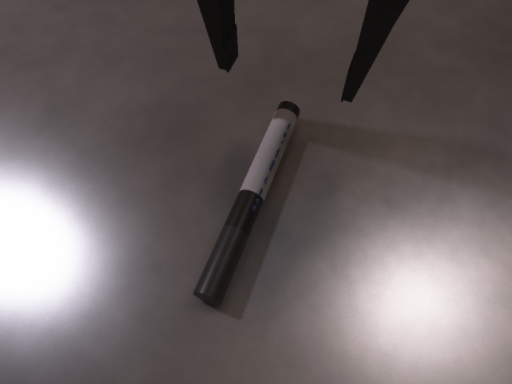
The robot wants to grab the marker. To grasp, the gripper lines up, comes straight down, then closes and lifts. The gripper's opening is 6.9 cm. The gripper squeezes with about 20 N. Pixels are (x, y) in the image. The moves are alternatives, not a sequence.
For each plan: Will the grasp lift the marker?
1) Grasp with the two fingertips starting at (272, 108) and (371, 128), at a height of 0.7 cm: Yes.
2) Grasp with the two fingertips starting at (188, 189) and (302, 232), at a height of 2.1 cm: No.
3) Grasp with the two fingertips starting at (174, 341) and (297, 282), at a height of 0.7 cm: No.
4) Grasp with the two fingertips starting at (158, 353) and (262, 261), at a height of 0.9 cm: No.
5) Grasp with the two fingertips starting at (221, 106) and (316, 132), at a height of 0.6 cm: Yes.
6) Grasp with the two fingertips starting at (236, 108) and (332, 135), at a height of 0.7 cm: Yes.
